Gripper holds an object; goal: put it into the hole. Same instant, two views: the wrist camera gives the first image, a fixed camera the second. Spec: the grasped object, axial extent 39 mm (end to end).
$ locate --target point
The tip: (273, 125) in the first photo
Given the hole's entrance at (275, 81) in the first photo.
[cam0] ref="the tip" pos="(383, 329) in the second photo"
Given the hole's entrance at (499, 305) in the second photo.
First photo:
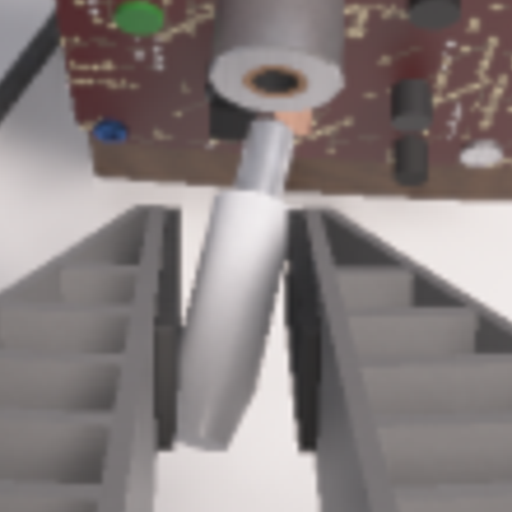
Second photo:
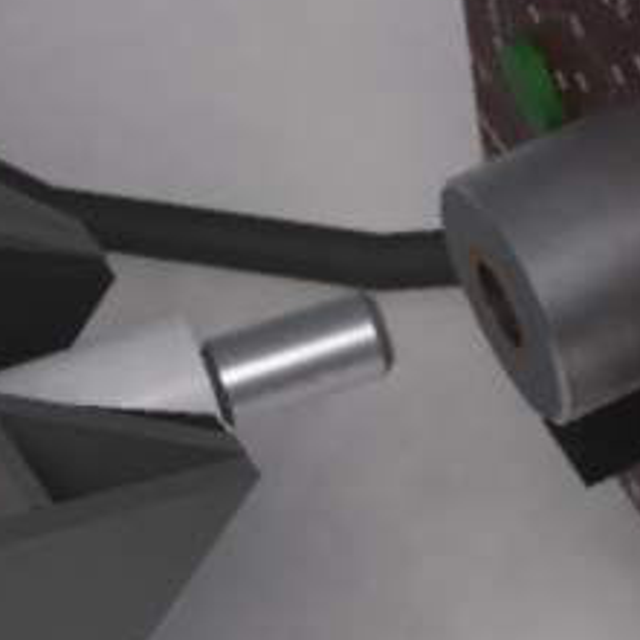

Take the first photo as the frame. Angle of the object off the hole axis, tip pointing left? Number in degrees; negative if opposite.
-9
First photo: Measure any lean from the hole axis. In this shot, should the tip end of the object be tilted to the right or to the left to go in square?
It should be tilted to the left.
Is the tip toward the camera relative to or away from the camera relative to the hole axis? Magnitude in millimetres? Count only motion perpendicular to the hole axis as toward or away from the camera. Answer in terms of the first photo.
toward, 2.8 mm
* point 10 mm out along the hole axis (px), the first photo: (271, 154)
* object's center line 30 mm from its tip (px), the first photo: (217, 364)
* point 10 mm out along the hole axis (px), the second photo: (352, 374)
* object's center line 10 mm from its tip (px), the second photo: (223, 382)
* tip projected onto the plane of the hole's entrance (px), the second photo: (496, 277)
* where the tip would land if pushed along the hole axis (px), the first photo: (276, 70)
